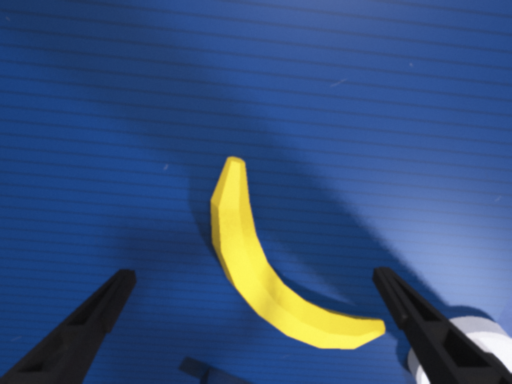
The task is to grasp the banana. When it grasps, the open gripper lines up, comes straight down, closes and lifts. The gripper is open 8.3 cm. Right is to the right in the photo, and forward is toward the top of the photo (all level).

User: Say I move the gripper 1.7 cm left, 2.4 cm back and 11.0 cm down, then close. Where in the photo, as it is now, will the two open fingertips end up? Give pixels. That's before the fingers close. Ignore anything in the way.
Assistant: (170, 204) and (288, 203)

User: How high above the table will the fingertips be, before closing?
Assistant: 0.9 cm

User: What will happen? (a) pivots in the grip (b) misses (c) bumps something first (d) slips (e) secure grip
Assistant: e

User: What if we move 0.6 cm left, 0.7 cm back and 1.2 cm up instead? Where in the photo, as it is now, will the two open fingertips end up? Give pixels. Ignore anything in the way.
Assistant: (108, 316) and (362, 313)

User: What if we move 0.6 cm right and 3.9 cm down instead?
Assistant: (177, 222) and (355, 220)

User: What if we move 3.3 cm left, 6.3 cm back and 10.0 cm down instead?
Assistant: (150, 258) and (265, 257)

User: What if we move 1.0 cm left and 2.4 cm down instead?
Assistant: (132, 238) and (329, 237)

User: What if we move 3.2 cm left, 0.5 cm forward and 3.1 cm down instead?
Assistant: (85, 220) and (276, 218)

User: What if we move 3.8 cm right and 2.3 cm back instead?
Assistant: (245, 325) and (462, 323)

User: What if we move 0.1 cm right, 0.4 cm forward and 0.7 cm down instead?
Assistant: (143, 254) and (369, 252)
